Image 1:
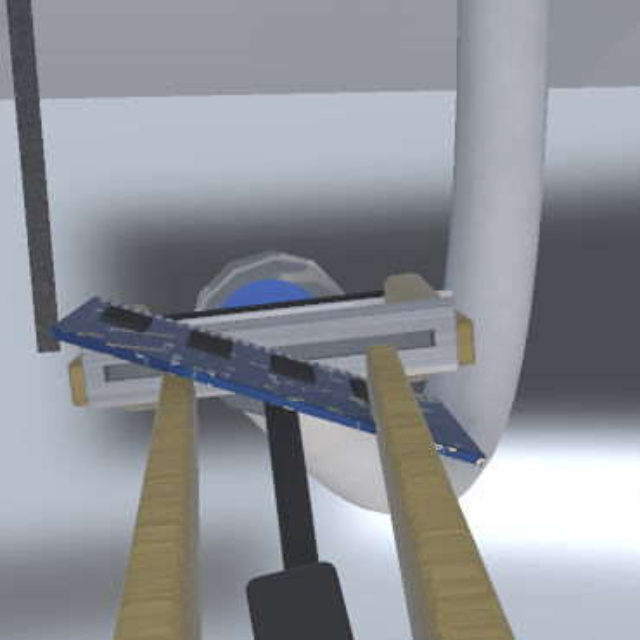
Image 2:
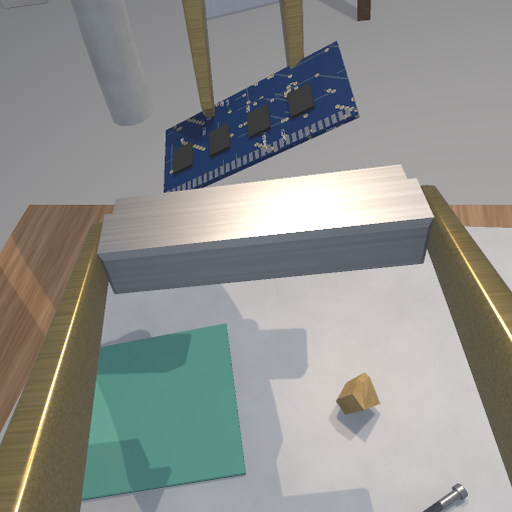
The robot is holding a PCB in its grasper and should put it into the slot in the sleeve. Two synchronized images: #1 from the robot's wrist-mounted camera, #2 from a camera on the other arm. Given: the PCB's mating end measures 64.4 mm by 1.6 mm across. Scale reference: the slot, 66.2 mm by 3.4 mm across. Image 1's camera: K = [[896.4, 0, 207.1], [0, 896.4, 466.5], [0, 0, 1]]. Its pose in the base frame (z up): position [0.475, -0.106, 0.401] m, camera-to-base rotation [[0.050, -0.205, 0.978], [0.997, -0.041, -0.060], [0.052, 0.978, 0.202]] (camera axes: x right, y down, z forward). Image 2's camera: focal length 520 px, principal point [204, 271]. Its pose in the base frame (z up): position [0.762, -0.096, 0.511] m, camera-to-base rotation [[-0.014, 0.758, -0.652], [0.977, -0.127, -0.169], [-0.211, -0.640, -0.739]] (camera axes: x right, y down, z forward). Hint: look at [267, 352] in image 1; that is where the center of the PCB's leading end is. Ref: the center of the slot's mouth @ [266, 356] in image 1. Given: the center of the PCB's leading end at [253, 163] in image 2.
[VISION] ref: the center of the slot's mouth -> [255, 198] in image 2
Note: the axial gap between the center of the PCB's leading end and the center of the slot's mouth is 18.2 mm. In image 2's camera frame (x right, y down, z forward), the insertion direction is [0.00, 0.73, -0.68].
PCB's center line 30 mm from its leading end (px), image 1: [268, 389]
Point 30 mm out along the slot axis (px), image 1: [265, 365]
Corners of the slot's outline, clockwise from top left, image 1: [102, 365], [434, 329], [435, 346], [105, 382]
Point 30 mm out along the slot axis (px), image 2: [249, 136]
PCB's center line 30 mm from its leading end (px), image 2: [246, 100]
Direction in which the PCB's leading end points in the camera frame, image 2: [0.02, 0.82, -0.57]
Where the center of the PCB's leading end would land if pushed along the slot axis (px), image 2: [257, 203]
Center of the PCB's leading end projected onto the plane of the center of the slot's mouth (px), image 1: [267, 348]
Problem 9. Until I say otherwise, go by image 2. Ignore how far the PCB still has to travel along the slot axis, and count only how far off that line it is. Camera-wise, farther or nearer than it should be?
Farther
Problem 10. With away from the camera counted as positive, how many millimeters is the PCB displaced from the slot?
1.6 mm
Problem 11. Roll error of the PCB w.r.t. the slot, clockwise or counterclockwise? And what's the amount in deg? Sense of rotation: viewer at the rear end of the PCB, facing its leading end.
Clockwise, 23°
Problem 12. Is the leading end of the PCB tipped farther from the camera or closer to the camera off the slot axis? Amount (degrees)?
Farther, 8°
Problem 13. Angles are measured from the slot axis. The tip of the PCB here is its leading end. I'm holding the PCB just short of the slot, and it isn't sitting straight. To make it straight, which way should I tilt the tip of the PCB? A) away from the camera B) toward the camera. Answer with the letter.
B
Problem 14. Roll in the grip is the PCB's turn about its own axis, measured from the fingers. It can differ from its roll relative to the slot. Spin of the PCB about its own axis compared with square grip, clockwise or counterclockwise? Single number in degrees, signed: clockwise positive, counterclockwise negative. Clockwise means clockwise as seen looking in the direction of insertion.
+23
